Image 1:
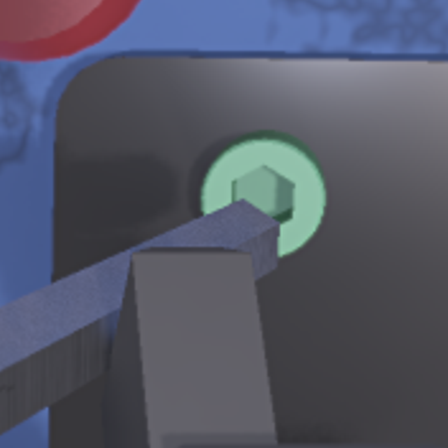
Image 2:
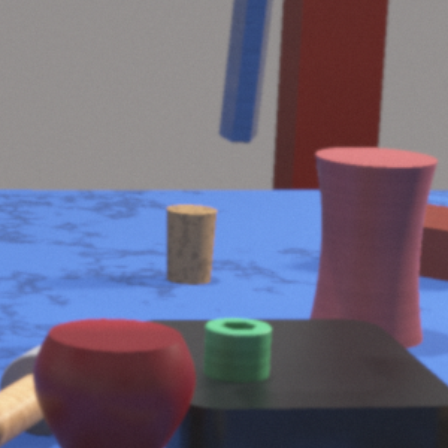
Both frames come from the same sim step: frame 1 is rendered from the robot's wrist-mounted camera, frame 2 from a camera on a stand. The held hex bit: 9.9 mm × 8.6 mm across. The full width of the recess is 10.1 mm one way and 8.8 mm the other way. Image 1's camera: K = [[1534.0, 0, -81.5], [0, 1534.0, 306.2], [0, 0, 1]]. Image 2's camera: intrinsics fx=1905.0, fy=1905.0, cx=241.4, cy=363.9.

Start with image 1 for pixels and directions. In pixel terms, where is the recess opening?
(262, 199)

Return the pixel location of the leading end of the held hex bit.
(242, 240)

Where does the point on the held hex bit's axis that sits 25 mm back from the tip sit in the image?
(163, 282)

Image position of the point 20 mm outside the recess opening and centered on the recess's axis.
(256, 222)

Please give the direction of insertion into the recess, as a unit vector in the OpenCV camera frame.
[0.25, -0.22, 0.94]

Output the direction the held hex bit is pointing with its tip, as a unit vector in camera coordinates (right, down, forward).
[0.49, -0.20, 0.85]

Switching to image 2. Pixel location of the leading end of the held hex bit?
(237, 137)

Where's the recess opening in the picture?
(238, 325)

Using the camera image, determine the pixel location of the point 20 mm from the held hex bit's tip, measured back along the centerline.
(246, 62)

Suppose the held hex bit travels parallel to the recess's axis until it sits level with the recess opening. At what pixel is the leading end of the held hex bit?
(228, 326)

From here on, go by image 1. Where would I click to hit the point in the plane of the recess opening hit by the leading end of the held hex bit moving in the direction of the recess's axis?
(261, 179)

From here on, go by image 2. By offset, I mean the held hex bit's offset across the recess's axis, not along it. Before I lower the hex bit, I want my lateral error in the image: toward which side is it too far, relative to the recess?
The left.

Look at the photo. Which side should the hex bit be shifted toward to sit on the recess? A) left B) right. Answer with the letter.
B

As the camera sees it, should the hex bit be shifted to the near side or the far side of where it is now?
the far side

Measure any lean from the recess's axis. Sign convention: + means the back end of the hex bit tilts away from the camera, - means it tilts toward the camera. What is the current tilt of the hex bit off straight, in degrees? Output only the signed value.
-14

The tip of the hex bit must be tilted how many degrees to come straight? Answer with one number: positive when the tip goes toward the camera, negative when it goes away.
+14°

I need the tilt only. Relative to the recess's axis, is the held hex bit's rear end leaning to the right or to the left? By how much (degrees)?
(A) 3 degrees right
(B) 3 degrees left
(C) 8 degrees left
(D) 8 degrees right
A
